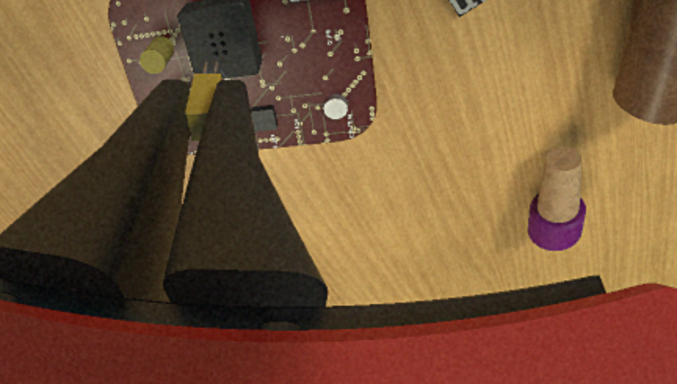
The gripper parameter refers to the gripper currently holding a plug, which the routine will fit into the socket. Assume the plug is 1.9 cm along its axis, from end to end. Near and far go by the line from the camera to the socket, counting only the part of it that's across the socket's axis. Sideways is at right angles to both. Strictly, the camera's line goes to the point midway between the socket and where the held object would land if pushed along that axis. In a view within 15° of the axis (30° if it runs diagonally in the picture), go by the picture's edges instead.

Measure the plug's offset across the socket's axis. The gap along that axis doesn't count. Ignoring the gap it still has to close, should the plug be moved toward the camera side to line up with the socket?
Yes
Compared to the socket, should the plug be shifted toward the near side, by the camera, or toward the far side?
Toward the near side, 2.1 mm.
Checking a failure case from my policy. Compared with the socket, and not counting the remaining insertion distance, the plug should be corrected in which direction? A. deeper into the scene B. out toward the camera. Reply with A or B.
B
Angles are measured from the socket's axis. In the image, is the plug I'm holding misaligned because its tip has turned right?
No
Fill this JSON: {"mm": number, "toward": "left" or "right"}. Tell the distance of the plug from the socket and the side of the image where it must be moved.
{"mm": 1.7, "toward": "left"}
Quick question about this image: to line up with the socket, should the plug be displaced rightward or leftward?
It should be displaced leftward.
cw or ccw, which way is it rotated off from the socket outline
cw
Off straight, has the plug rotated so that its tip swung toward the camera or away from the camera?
Toward the camera
